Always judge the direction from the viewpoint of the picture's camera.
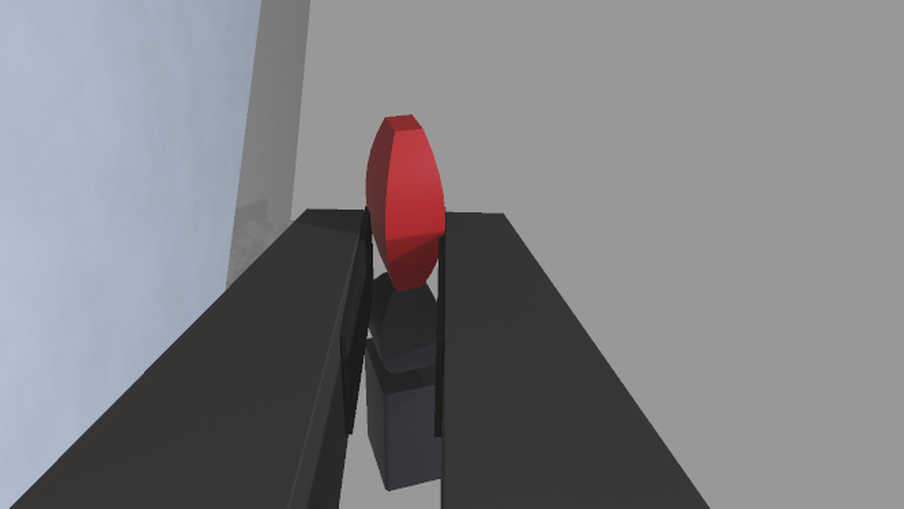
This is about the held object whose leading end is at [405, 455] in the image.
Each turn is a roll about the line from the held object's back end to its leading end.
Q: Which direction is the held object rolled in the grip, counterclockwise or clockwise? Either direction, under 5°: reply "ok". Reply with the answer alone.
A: Counterclockwise
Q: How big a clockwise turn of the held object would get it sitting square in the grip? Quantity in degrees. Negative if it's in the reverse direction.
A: 19
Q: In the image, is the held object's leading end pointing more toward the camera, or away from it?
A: Away
